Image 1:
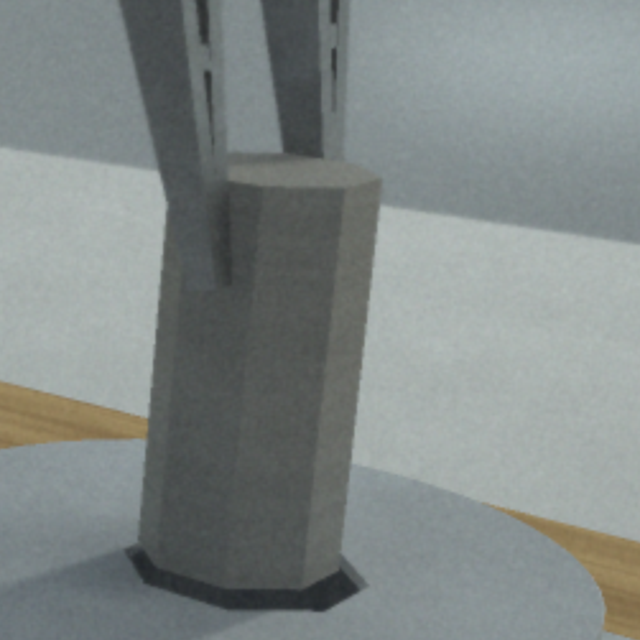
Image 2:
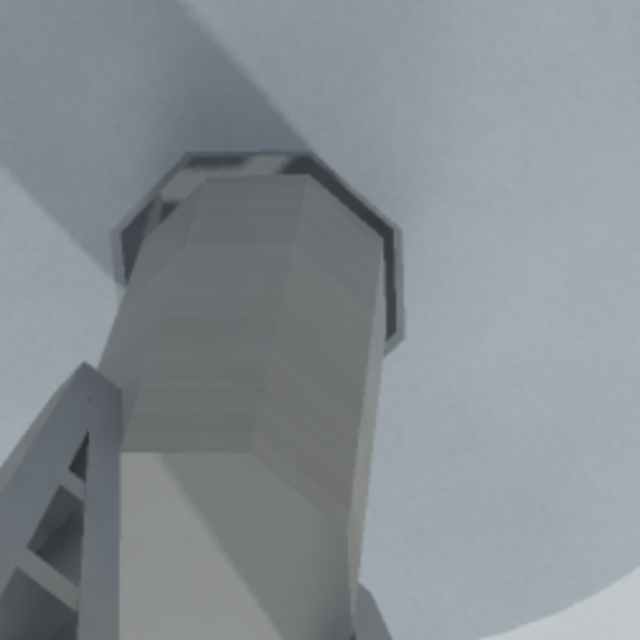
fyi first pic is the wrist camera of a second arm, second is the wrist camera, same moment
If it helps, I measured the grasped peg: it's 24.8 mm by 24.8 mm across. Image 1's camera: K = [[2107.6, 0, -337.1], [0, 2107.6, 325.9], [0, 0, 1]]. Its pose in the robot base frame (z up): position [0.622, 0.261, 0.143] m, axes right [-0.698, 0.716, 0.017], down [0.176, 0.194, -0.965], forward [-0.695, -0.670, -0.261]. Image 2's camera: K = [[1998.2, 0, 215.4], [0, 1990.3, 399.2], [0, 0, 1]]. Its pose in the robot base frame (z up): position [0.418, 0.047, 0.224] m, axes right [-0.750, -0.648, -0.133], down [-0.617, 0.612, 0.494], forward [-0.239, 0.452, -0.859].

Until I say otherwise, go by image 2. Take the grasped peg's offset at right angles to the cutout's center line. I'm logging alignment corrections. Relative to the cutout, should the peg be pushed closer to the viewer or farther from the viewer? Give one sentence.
It should be pushed farther from the viewer.

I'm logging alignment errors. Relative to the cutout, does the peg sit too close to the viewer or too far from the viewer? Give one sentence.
It sits too close to the viewer.

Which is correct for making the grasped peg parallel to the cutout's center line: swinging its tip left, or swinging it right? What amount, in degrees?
0.5 degrees right

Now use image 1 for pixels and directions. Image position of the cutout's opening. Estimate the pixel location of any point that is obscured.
x=243, y=567

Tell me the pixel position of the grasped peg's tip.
x=236, y=555

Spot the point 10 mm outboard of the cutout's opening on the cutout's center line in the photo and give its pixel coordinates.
x=250, y=498

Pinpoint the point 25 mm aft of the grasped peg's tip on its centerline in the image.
x=254, y=379

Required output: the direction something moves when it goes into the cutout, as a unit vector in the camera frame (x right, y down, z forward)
[-0.02, 0.97, 0.26]

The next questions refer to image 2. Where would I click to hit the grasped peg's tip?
x=265, y=284

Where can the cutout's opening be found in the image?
x=258, y=286

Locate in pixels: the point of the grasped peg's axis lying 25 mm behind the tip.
x=237, y=405

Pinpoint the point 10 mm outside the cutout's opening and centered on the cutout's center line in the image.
x=246, y=330

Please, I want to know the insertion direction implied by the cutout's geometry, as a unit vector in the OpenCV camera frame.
[0.13, -0.49, 0.86]

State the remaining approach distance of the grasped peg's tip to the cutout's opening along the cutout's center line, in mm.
1.4 mm

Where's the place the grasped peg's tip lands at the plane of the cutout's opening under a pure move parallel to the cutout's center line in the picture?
x=266, y=278

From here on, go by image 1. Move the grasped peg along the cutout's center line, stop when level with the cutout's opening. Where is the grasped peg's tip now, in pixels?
x=235, y=564
